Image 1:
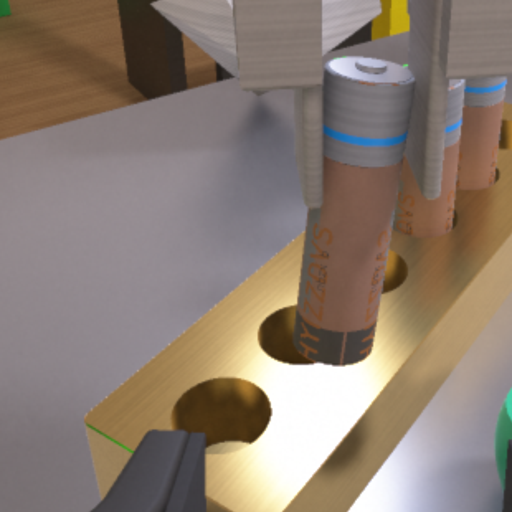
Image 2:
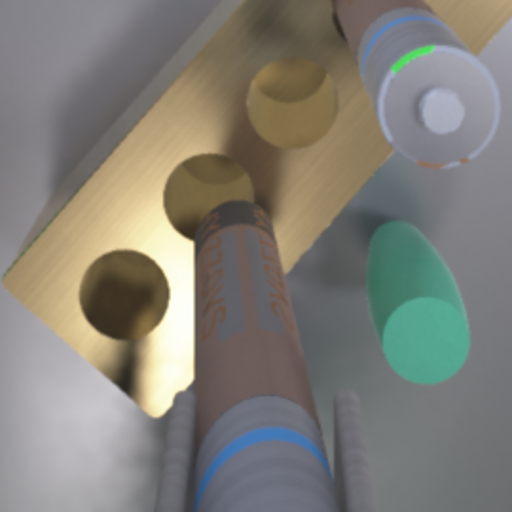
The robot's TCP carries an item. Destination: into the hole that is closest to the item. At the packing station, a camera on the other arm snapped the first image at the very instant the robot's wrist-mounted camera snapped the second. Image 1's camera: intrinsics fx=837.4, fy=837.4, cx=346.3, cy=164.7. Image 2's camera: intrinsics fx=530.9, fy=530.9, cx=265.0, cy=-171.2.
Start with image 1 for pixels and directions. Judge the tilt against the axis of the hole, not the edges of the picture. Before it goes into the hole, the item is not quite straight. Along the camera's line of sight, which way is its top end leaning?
Away from the camera

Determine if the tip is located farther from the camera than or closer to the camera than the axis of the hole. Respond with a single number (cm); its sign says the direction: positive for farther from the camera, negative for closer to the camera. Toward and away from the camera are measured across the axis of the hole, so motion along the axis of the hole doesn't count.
-0.68

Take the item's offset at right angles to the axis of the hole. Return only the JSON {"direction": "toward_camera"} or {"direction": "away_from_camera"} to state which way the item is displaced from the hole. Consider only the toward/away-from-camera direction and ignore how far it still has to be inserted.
{"direction": "toward_camera"}

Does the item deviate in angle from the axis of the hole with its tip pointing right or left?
left

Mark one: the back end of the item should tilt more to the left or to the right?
left
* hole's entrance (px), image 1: [302, 333]
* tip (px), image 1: [332, 343]
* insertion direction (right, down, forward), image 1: [-0.01, 0.86, 0.51]
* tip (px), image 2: [234, 242]
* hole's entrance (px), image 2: [208, 199]
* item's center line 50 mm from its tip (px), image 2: [262, 487]
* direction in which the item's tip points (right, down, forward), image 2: [-0.13, 0.12, 0.98]
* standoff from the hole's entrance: 0.32 cm
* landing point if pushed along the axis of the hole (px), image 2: [235, 231]
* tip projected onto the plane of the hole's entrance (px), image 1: [332, 353]

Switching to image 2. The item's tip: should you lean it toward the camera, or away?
toward

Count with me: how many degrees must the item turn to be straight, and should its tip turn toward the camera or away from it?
8 degrees, toward the camera.

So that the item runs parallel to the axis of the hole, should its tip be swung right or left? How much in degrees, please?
right, 7°
